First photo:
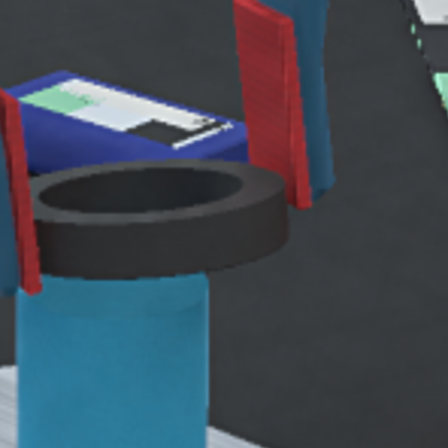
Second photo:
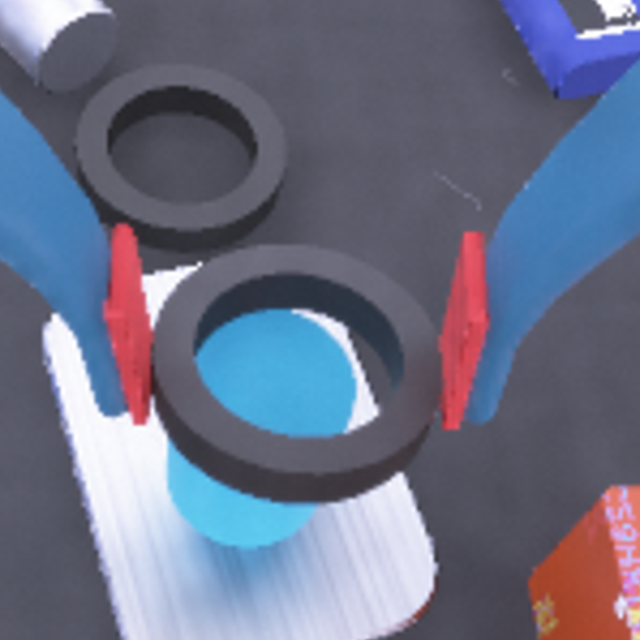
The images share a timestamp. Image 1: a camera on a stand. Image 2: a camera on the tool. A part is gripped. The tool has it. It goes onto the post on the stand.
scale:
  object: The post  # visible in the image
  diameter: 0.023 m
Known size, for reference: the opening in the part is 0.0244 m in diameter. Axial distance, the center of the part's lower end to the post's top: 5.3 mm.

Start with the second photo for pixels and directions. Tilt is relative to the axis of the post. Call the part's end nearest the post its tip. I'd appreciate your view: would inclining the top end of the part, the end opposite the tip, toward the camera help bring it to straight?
Yes
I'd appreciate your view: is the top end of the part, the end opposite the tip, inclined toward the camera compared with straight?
No
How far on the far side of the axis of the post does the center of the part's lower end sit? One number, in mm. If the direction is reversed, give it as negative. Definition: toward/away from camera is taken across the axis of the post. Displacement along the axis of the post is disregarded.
-2
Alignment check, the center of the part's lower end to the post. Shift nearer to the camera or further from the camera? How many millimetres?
Further, 2 mm
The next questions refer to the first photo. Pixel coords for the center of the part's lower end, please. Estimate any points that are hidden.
(144, 244)
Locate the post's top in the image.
(111, 282)
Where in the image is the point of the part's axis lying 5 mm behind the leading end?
(141, 203)
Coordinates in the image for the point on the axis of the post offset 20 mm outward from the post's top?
(111, 122)
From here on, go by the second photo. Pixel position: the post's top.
(265, 382)
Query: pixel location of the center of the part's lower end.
(292, 385)
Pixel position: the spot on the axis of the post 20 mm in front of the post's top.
(285, 295)
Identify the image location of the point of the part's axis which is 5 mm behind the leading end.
(298, 359)
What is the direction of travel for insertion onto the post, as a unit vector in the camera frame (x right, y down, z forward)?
[-0.13, 0.46, 0.88]
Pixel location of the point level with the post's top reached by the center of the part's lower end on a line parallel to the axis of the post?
(287, 406)
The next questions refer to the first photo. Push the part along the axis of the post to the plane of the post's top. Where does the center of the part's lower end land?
(144, 287)
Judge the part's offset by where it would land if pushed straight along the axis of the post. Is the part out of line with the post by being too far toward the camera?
Yes
